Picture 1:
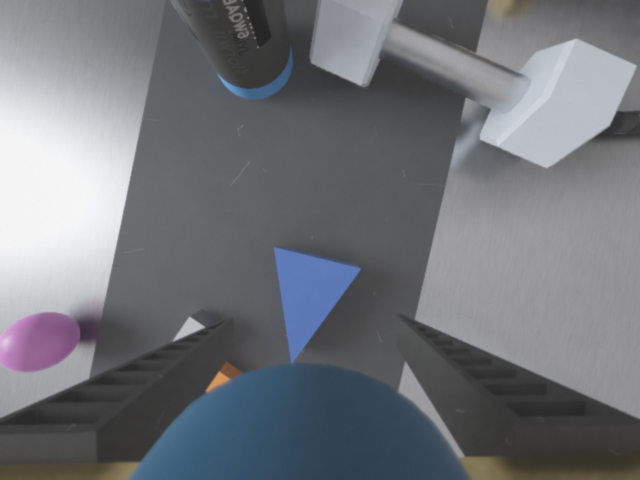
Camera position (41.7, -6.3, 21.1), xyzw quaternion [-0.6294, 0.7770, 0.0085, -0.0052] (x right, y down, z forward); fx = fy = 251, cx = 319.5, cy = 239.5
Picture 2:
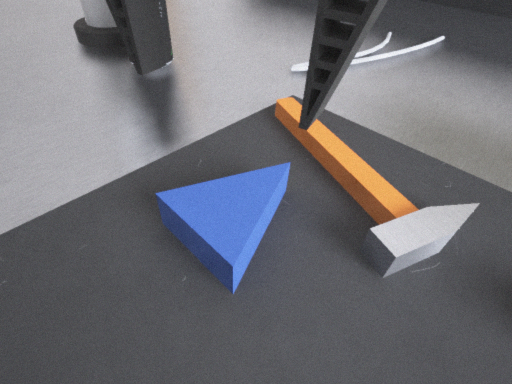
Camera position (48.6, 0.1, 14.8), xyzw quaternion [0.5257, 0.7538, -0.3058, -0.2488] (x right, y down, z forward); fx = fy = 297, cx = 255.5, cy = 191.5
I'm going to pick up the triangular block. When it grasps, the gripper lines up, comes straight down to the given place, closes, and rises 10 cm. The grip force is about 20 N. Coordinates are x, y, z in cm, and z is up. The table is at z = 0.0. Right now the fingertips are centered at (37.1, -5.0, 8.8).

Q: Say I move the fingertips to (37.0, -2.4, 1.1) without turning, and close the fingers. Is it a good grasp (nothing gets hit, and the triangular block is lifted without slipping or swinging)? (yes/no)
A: no

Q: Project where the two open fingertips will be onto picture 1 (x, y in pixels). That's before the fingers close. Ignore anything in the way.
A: (234, 303) and (334, 301)
